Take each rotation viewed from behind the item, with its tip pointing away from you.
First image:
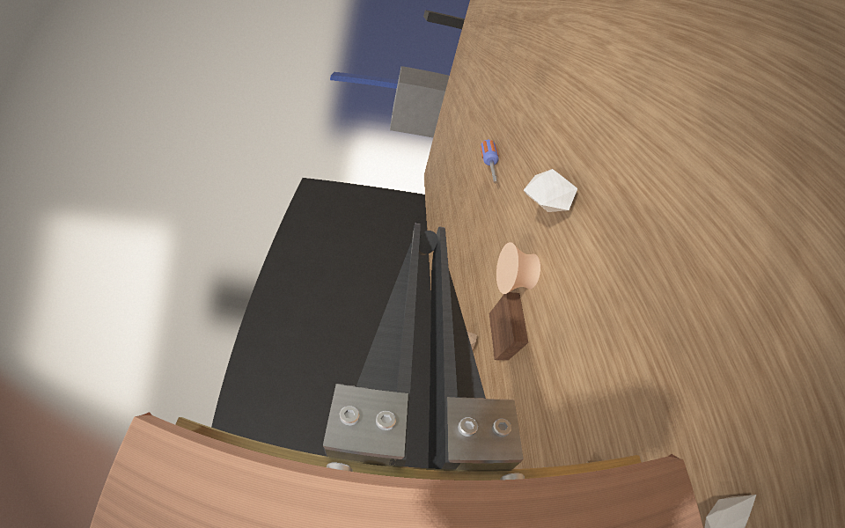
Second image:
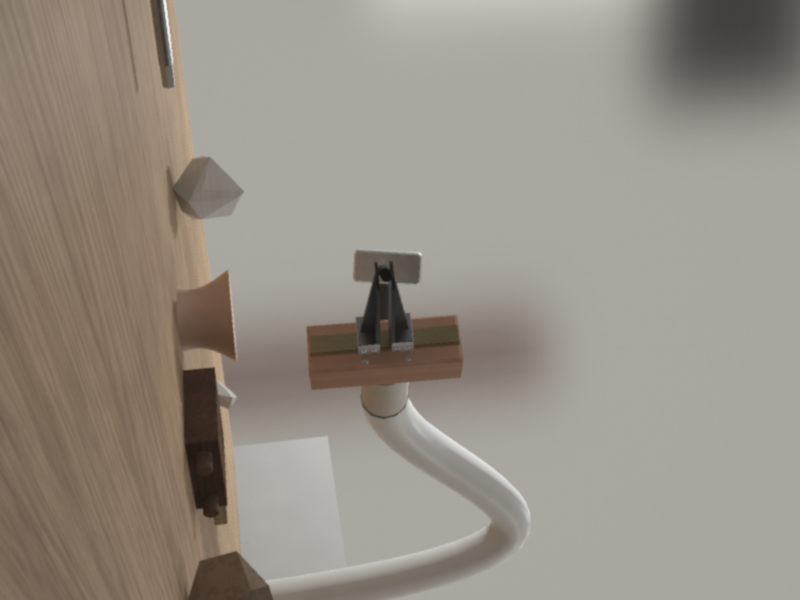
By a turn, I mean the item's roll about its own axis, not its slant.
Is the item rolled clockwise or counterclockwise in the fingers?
clockwise
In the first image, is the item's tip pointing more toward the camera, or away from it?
away
